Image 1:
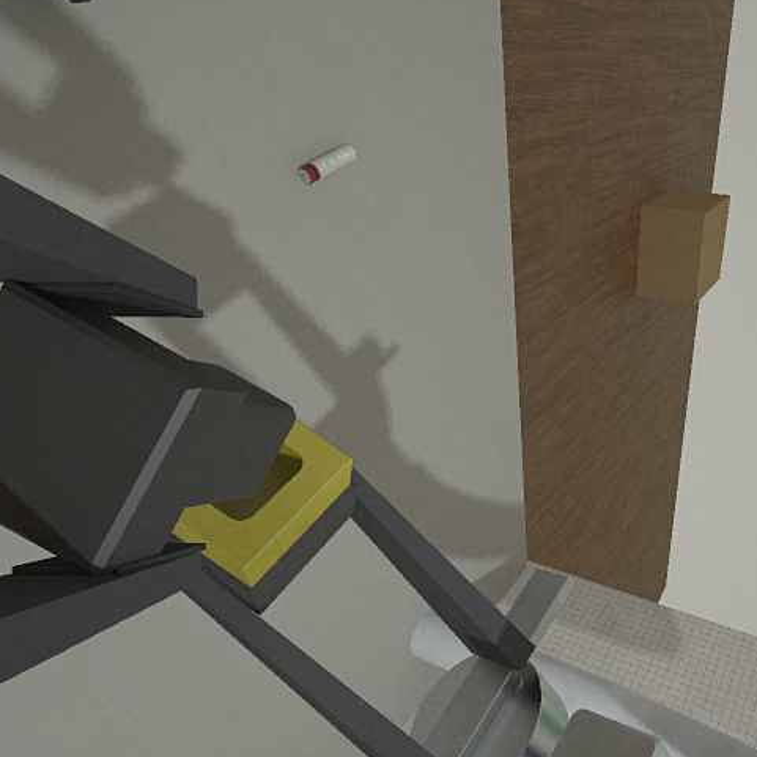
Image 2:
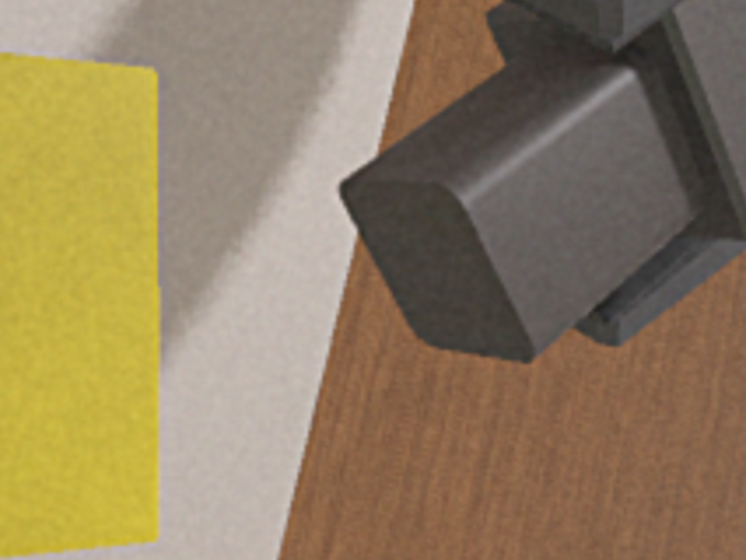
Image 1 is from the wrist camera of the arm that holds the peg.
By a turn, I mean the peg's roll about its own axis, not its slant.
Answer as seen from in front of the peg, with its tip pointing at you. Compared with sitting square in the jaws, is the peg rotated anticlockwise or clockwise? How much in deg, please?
anticlockwise, 29°

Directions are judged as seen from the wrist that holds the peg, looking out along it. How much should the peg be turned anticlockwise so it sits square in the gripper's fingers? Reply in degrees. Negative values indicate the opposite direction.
29

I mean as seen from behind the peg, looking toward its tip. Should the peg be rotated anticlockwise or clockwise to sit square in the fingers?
anticlockwise
